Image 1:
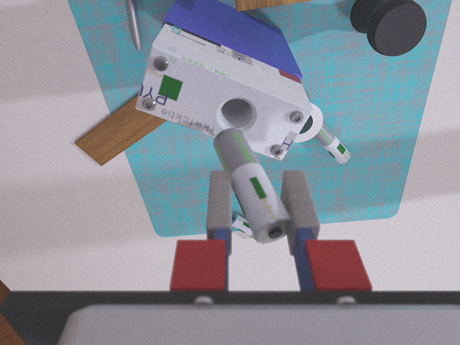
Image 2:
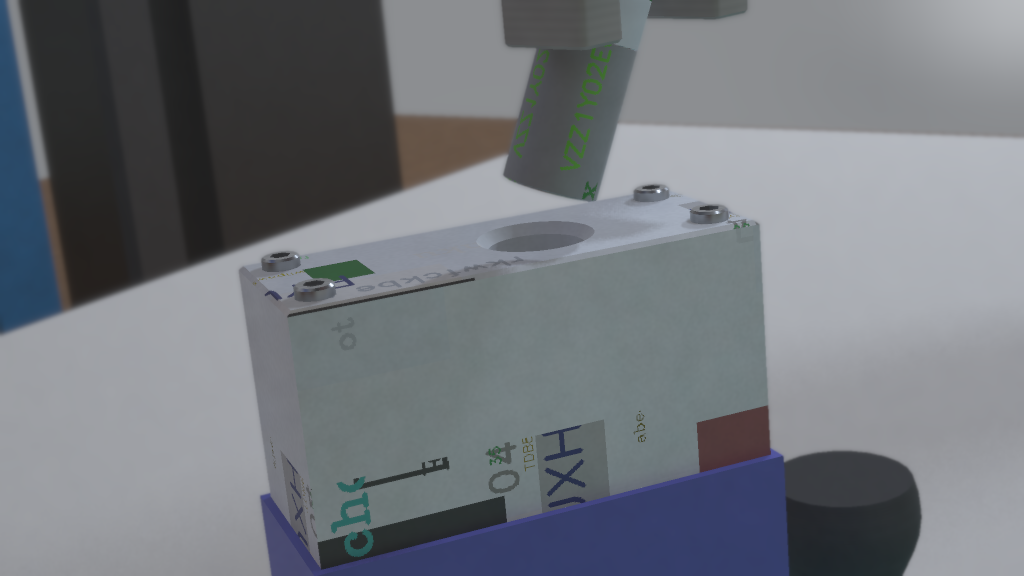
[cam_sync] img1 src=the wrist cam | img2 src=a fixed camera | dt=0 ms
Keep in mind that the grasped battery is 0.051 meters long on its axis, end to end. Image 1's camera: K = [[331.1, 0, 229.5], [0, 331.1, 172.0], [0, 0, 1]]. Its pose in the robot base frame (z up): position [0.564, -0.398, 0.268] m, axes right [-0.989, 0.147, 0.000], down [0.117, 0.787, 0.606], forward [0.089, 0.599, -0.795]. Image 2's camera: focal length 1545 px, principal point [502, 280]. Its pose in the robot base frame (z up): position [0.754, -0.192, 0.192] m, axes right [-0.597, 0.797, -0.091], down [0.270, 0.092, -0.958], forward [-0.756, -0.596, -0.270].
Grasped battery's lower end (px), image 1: [228, 140]
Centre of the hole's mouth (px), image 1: [236, 115]
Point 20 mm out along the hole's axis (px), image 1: [237, 139]
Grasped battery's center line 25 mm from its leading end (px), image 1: [248, 180]
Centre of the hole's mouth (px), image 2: [535, 236]
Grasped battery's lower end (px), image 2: [549, 189]
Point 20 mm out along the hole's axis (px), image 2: [523, 106]
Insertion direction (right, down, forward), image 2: [0.09, 0.96, 0.27]
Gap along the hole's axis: 8.8 mm
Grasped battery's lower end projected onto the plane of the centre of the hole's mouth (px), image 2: [554, 247]
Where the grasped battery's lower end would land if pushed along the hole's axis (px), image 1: [228, 130]
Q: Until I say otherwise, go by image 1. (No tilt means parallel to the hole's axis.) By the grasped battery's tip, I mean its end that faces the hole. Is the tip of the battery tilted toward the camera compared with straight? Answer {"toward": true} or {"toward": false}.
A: {"toward": true}
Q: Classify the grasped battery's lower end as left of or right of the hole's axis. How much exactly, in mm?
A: 3.9 mm left
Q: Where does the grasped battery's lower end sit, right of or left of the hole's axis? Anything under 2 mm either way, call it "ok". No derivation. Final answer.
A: Left
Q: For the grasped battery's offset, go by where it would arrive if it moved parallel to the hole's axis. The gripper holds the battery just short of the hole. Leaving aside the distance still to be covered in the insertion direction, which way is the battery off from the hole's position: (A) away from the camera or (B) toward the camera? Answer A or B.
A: A
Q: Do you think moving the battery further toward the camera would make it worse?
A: No
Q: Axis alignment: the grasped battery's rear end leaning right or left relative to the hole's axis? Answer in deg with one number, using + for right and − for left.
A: 19
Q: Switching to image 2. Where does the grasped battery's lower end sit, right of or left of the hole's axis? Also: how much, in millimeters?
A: 2.7 mm right
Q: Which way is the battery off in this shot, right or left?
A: It's off to the right.
